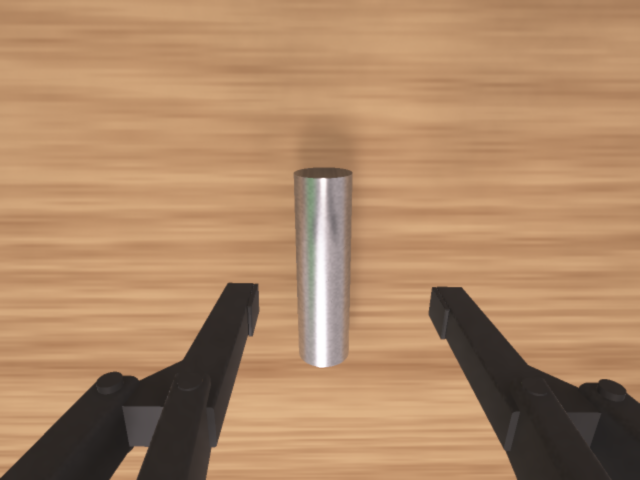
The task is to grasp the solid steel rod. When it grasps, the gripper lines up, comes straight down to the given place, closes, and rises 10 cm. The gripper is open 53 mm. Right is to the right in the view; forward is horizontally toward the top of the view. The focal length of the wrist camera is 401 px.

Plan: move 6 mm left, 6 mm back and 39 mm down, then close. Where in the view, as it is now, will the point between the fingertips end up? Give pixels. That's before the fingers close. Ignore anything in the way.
[324, 265]

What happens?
It's held firmly, and lifts cleanly.
